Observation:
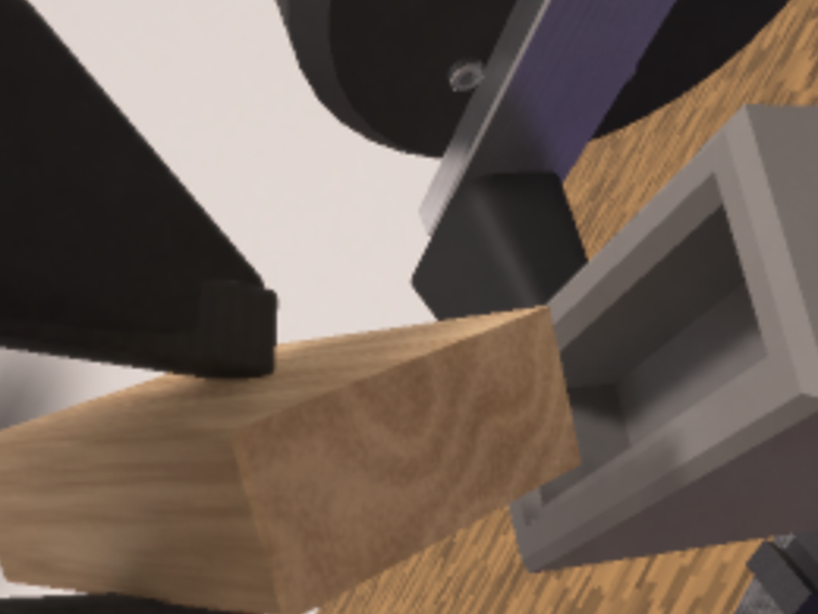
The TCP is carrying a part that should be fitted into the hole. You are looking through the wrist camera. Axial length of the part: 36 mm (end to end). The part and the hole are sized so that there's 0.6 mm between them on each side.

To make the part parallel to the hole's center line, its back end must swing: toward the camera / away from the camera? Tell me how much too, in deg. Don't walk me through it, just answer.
away, 21°

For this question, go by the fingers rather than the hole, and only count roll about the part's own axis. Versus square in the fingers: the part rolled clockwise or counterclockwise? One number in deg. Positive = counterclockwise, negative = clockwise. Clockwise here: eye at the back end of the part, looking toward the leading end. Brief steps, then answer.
Across its leading end, its midline runs from [378, 334] to [409, 459]
Square in the fingers, that would run from [379, 334] to [407, 459]
So it's rolled about 2° counterclockwise
Final answer: 2

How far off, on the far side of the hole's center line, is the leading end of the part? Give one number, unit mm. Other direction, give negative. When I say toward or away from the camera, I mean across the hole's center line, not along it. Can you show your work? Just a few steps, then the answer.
Leading end at [394, 398], hole at [604, 378]
Gap along the axis ≈ 25.3 mm
Pushed straight in, it lands at [605, 380]
Its miss has a component of 0.6 px toward the camera
Scale that way ≈ 5.0 px/mm
Offset = 0.6 / 5.0 = 0.1 mm
Final answer: -0.1

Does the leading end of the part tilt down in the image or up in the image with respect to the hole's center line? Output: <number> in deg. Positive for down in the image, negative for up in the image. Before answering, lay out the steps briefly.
Leading end at [394, 398]
30 mm back along its center line: [154, 498]
If it were straight, that would be at [95, 423]
The difference has a component of 76.0 px down in the image
At about 11.28 px/mm, that's 76.0 / 11.28 = 6.7 mm
Its back end leans asin(6.7 / 30) = 13° that way, so its leading end points up in the image
Final answer: -13

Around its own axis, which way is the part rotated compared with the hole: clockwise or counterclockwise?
clockwise
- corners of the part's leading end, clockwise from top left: [247, 352], [549, 311], [579, 456], [278, 462]
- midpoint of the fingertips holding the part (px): [237, 485]
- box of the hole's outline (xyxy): [501, 201, 751, 508]
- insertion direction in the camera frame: [0.92, -0.13, 0.37]
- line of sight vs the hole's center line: 57°
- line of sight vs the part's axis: 48°
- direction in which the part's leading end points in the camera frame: [0.69, -0.38, 0.62]
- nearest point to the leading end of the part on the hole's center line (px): [393, 395]
